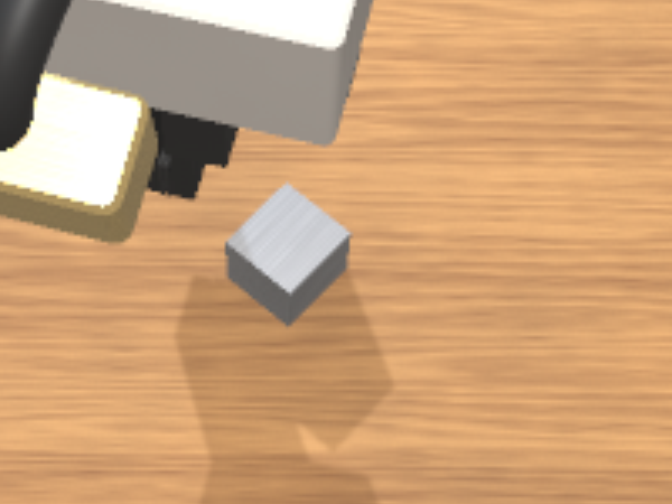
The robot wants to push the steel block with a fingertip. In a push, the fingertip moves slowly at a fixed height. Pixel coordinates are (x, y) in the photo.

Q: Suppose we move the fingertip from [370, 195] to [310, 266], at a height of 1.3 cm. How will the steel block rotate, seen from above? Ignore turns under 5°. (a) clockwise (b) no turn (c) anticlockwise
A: a
